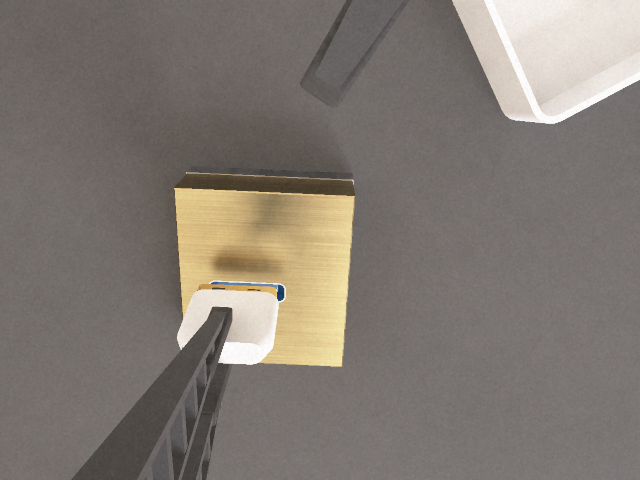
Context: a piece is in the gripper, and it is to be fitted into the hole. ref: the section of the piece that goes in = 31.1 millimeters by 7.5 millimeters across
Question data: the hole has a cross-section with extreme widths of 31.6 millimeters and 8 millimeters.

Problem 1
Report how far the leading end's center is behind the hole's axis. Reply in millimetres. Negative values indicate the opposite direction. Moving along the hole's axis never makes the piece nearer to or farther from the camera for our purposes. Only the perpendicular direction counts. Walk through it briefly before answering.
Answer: Leading end at (237, 292), hole at (247, 291)
Gap along the axis ≈ 11.6 mm
Pushed straight in, it lands at (242, 279)
Its miss has a component of 10.3 px toward the viewer
Scale that way ≈ 2.1 px/mm
Offset = 10.3 / 2.1 = 4.9 mm
Final answer: -4.9
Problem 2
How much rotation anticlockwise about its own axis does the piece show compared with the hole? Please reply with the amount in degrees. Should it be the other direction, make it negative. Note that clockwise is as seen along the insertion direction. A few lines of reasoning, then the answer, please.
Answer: Across its leading end, its midline runs from (198, 291) to (277, 294)
Matched to the hole, that would run from (198, 291) to (277, 294)
So it's rolled about 0°
Final answer: 0
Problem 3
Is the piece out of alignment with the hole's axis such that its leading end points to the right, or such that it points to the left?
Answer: Left
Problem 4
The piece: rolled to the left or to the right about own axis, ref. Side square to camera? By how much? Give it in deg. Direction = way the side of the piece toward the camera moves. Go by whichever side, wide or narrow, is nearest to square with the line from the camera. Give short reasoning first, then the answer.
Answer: Across its leading end, its midline runs from (198, 291) to (277, 294)
Square to the camera, that would run from (198, 283) to (276, 302)
So it's rolled about 14° to the left
Final answer: 14 degrees left
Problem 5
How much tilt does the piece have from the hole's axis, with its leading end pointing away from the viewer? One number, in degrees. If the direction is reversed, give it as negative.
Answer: -6
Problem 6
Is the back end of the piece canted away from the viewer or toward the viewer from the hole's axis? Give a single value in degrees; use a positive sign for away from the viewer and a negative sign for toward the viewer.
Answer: 6
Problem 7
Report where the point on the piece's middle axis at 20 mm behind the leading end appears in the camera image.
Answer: (229, 324)
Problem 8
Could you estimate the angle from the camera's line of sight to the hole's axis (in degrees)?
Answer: 30
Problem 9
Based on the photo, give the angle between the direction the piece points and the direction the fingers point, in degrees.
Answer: 6
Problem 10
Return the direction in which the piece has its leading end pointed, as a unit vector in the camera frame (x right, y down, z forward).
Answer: [0.02, -0.48, 0.88]
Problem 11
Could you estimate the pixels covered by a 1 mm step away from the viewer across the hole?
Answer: 2.1
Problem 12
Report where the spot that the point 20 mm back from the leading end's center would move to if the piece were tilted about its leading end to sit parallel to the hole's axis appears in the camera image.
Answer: (229, 319)
